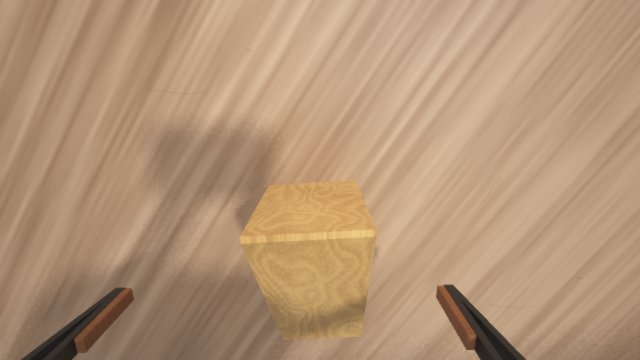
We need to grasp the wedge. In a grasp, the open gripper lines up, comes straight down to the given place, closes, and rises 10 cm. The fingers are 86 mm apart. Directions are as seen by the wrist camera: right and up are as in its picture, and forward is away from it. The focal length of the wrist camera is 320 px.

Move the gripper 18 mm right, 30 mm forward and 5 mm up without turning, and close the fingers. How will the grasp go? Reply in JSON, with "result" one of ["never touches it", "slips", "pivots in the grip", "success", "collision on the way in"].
{"result": "success"}
